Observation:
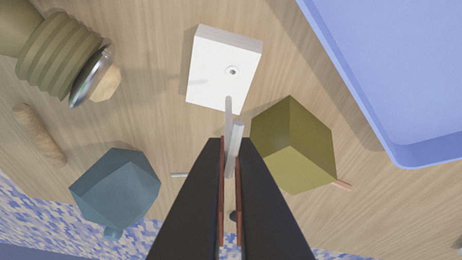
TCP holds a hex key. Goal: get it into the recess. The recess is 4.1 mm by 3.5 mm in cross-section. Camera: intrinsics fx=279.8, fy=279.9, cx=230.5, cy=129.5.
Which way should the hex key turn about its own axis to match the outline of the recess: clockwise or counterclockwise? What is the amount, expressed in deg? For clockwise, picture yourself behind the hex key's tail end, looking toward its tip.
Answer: Unclear from this view: probably between 23 degrees clockwise and 24 degrees counterclockwise. A closer look or another angle would help.
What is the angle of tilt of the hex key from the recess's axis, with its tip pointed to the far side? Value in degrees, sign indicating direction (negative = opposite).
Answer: 18
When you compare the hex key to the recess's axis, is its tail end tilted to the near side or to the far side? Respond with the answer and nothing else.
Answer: Near side
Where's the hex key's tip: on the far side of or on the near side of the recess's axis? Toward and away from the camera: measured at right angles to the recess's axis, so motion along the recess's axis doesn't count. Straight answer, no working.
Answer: Near side
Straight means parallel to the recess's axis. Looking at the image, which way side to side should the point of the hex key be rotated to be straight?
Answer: Right
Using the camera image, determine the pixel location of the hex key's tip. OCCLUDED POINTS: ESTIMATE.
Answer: x=228, y=98
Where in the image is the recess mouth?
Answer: x=232, y=72
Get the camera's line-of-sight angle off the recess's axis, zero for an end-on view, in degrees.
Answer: 39
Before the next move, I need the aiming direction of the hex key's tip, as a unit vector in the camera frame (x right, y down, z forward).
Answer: [-0.01, -0.54, 0.84]
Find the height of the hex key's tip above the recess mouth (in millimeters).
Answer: 23
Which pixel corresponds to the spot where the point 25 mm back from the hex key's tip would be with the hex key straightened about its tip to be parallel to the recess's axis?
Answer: x=221, y=134
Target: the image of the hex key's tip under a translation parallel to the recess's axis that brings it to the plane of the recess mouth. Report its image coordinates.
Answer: x=234, y=70
